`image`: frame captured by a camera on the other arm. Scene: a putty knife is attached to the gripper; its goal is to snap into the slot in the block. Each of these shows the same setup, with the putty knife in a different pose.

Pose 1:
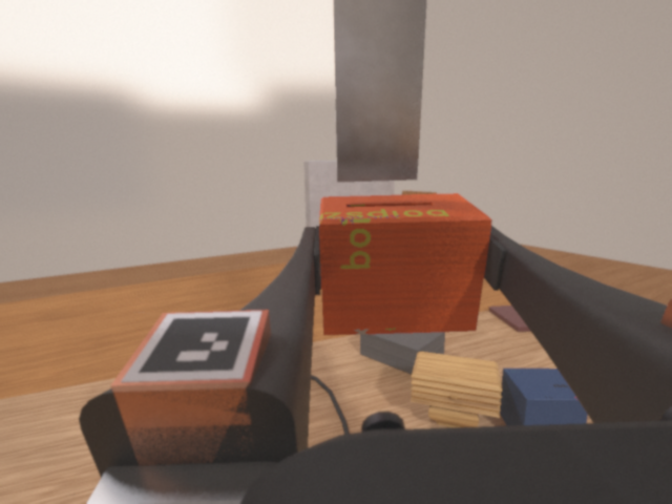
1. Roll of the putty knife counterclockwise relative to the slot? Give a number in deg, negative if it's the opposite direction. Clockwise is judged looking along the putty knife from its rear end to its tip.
1
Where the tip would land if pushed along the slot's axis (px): (376, 200)
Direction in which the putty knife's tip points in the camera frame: [0.02, 0.94, 0.35]

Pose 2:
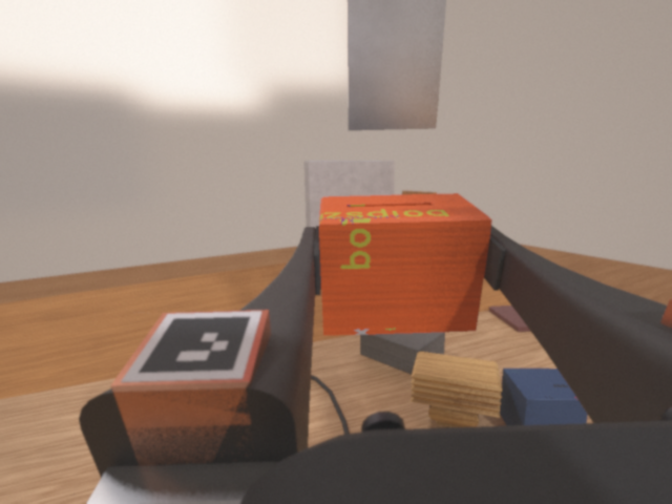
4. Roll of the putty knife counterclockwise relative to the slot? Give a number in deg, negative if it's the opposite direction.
0
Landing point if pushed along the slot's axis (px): (389, 204)
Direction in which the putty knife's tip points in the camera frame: [0.02, 0.92, 0.38]

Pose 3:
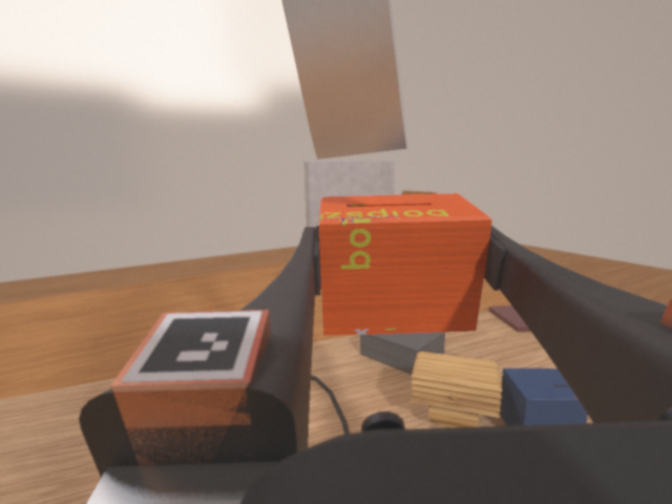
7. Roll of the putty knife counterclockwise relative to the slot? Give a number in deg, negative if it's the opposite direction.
-25
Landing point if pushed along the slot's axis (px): (359, 217)
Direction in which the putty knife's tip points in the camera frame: [0.20, 0.89, 0.40]

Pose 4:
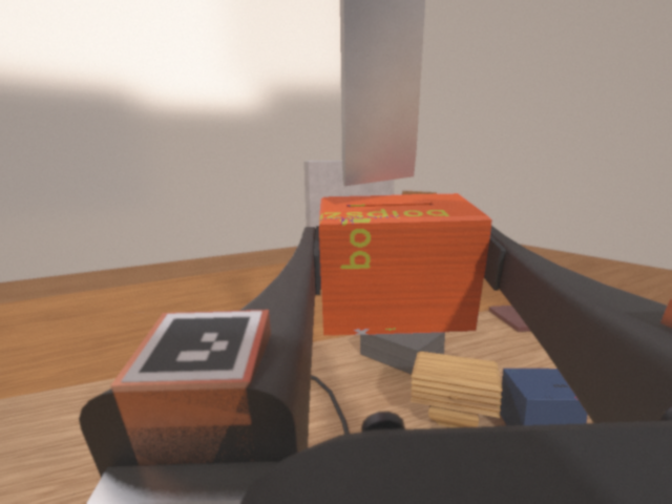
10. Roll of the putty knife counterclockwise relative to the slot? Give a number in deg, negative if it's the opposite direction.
27
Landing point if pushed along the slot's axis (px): (379, 203)
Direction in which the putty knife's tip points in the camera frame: [0.02, 0.92, 0.38]

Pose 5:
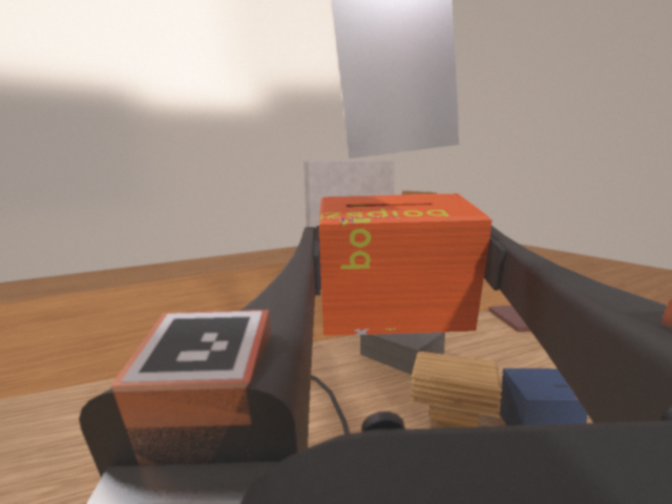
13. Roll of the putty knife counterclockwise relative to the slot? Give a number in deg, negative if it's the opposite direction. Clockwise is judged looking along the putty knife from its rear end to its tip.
5
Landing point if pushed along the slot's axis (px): (400, 232)
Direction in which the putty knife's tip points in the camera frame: [0.13, 0.97, 0.21]

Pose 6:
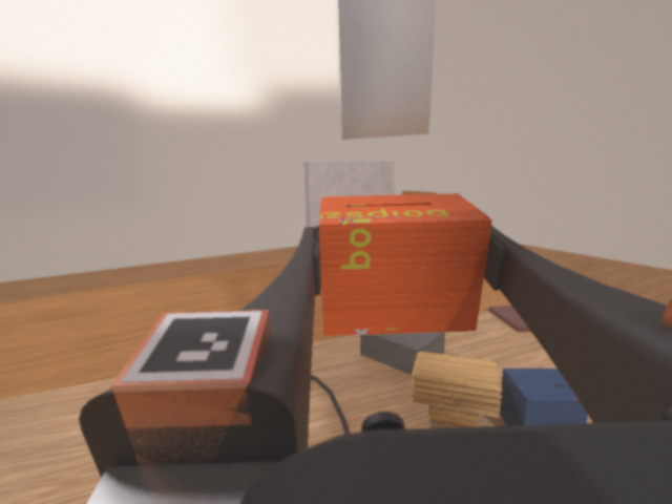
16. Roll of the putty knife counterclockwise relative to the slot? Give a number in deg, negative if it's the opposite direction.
13
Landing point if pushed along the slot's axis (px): (383, 209)
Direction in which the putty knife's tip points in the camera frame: [0.04, 0.93, 0.36]

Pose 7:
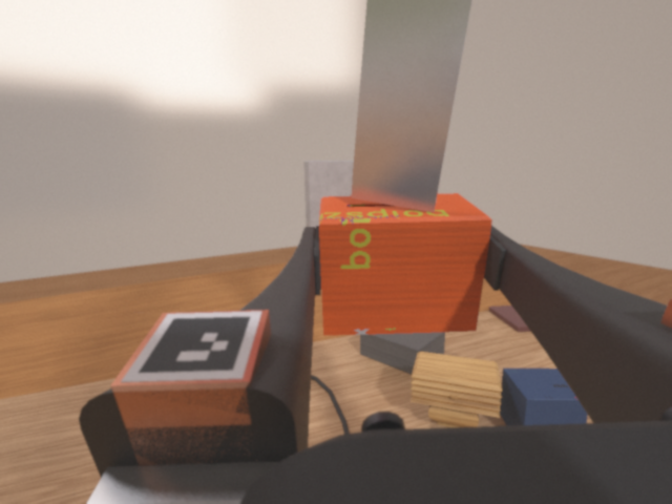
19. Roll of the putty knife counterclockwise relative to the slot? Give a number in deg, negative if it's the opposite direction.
-23
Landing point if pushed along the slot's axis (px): (391, 208)
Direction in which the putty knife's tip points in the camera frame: [-0.06, 0.91, 0.41]

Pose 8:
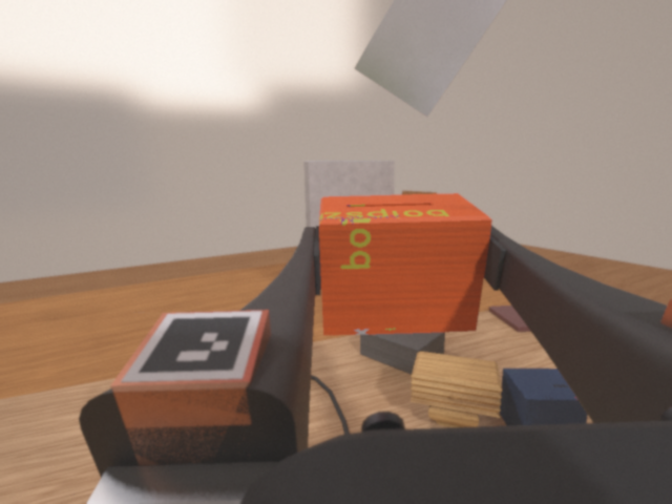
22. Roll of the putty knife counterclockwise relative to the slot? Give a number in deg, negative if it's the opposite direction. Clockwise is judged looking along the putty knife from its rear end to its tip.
-18
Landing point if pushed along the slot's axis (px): (387, 202)
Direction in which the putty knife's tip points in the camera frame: [-0.54, 0.79, 0.27]
